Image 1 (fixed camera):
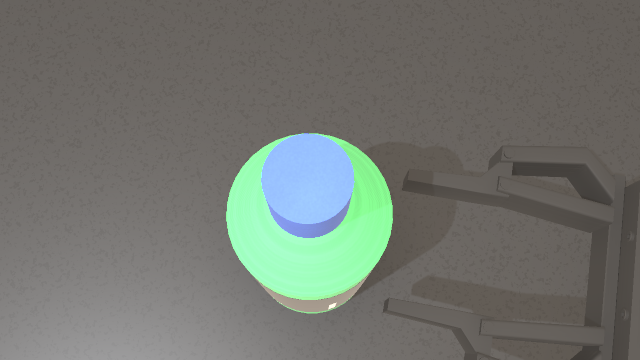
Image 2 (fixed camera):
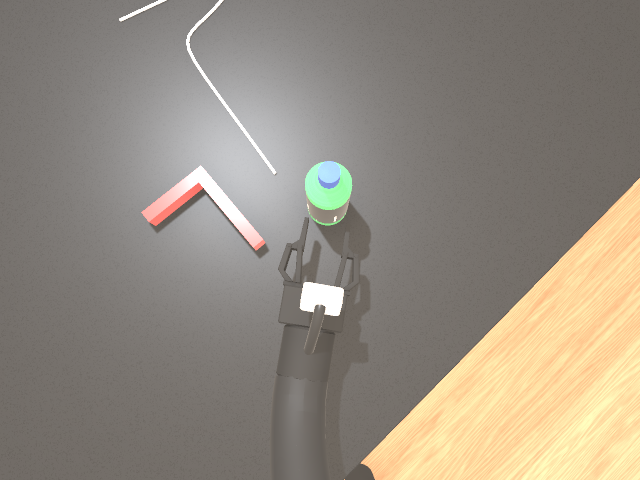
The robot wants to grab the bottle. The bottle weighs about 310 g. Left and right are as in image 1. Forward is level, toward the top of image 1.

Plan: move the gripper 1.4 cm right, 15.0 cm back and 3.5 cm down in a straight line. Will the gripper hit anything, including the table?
Yes.
